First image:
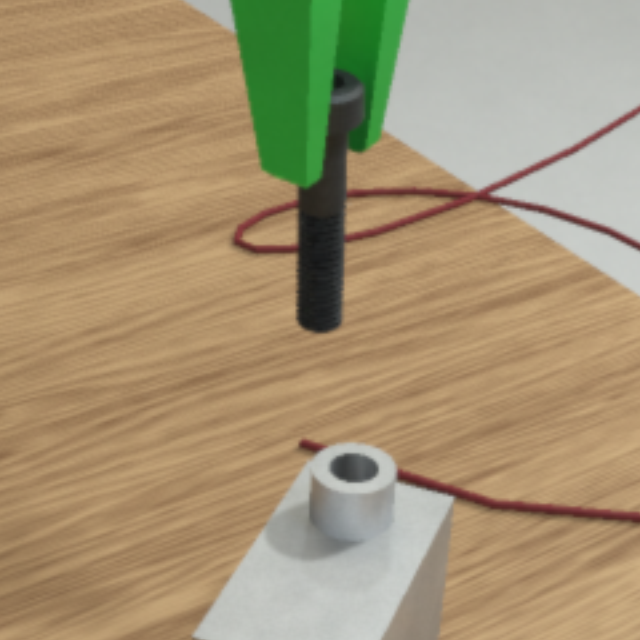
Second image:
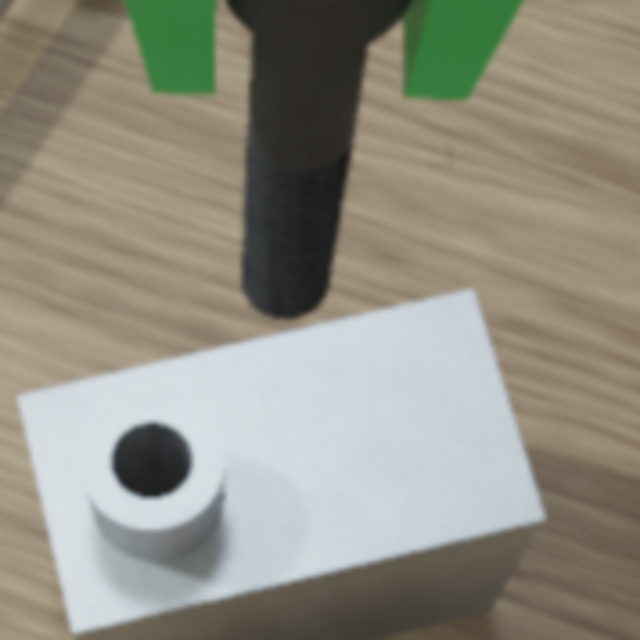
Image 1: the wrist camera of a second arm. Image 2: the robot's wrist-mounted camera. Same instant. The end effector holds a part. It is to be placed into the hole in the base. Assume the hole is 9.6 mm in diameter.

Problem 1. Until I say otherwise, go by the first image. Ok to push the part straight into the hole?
Not yet. Move the part 7.6 mm right and 11.7 mm away from the camera. Then slide it straight in.
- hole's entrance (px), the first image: [354, 467]
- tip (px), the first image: [319, 321]
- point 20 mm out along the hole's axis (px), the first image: [359, 379]
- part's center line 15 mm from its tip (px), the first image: [321, 243]
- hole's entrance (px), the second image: [151, 460]
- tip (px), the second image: [285, 281]
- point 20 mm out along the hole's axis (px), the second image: [139, 379]
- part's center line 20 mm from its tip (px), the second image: [300, 138]
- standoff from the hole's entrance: 38.6 mm
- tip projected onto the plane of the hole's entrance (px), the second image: [275, 460]
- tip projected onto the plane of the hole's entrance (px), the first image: [311, 502]

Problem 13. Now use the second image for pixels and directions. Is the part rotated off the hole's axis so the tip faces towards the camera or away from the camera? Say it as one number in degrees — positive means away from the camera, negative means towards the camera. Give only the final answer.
1
